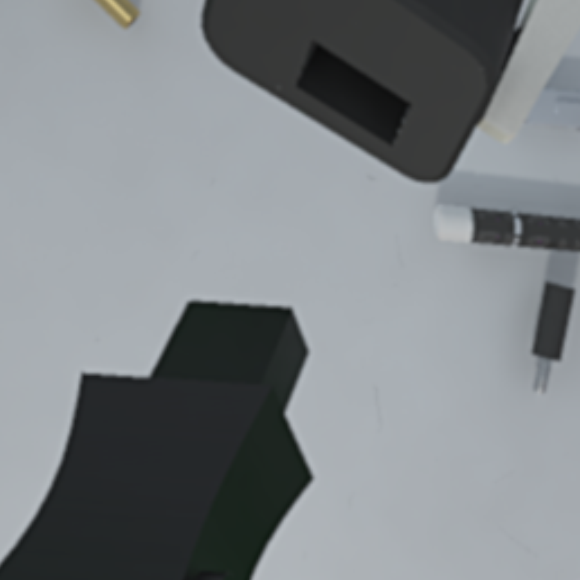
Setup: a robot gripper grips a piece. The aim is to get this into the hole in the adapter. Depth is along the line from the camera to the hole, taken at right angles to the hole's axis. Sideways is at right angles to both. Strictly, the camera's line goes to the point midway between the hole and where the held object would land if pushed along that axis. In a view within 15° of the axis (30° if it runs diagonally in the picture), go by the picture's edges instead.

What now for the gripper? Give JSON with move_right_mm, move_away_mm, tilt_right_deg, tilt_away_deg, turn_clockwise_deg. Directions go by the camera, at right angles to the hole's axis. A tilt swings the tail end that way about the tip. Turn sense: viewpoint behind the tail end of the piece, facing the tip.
{"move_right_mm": -0.1, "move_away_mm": -6.0, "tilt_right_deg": 0, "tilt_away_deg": 0, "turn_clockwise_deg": 34}
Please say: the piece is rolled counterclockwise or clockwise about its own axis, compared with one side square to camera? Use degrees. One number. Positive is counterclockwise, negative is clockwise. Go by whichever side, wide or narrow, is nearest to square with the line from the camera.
35
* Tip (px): (251, 324)
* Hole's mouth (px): (353, 95)
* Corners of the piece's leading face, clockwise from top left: (192, 300), (292, 306), (308, 347), (212, 340)
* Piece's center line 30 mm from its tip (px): (166, 511)
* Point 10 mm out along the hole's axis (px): (335, 136)
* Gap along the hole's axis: 42 mm
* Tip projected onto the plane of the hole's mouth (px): (340, 127)
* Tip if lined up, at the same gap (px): (264, 292)
